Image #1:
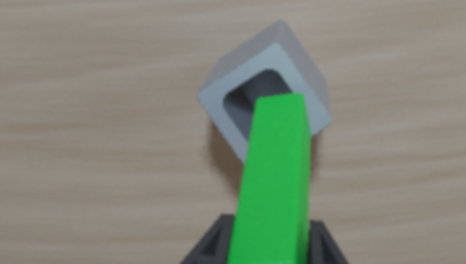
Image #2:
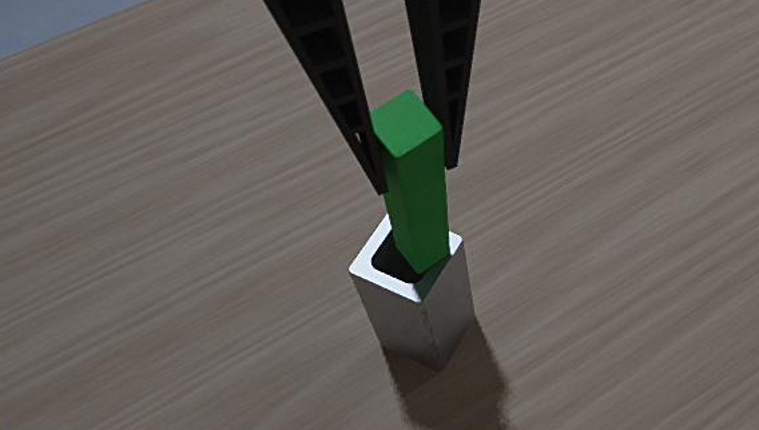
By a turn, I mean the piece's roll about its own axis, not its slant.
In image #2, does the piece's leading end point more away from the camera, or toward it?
away
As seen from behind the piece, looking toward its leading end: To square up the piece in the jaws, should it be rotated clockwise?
yes
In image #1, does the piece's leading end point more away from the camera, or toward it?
away
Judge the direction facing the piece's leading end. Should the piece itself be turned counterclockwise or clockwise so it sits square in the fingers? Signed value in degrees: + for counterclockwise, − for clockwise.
14
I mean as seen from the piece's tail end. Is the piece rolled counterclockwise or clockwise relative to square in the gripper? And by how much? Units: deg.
counterclockwise, 14 degrees
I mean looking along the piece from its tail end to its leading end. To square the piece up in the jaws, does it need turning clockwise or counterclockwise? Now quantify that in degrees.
clockwise, 14 degrees
